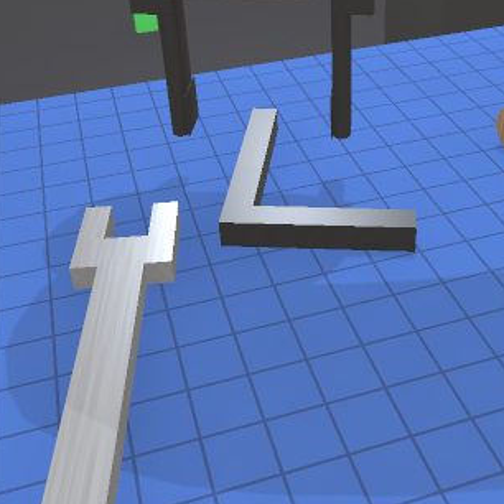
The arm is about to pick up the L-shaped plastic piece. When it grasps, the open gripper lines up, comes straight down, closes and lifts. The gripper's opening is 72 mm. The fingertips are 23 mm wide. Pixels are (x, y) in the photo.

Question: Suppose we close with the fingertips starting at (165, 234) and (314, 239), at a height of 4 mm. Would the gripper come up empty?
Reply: Yes
